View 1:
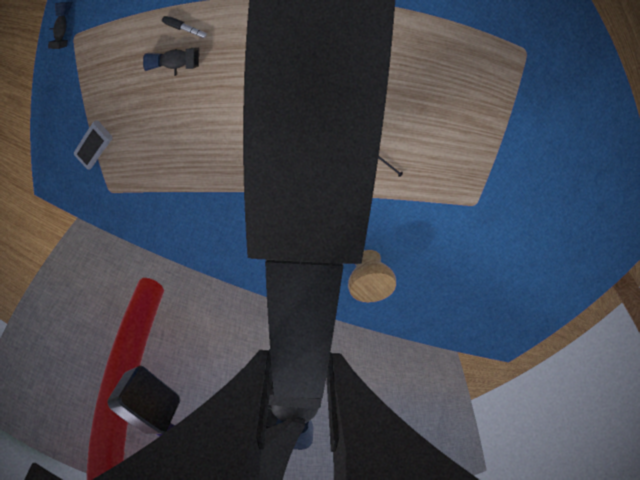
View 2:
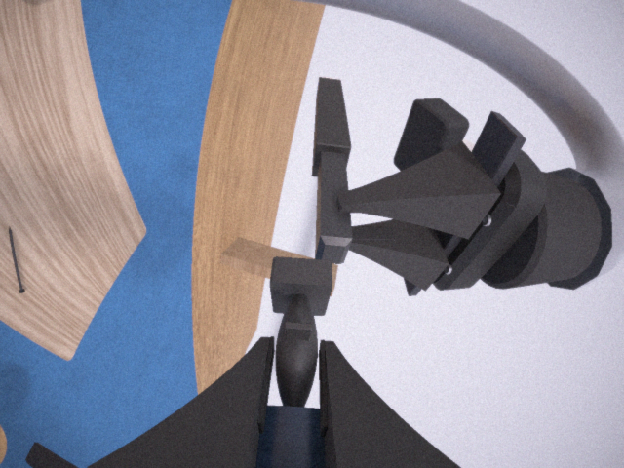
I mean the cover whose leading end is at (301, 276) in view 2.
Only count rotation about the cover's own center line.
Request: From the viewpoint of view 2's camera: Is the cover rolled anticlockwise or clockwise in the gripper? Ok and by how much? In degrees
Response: 0°

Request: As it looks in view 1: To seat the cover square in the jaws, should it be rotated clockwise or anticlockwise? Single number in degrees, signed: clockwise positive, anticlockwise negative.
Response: 0
